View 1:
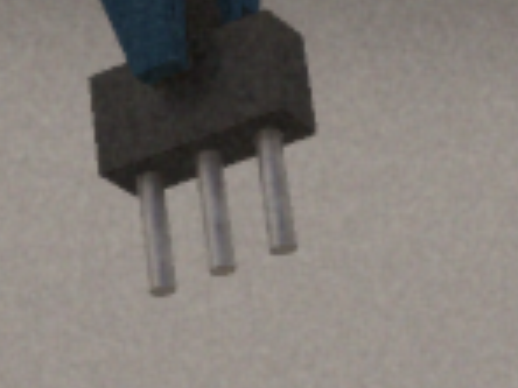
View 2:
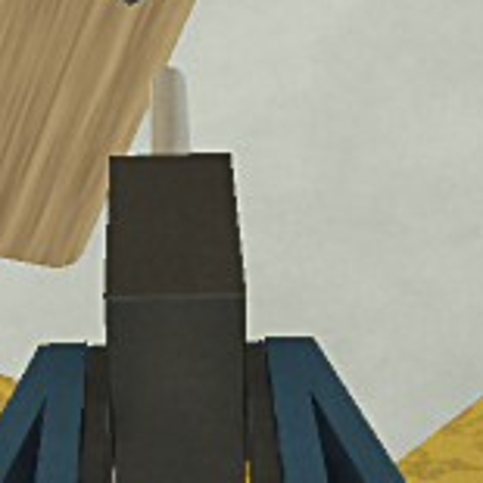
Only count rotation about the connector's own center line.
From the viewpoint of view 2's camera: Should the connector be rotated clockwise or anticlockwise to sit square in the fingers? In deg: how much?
0 degrees
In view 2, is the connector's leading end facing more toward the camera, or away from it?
Away
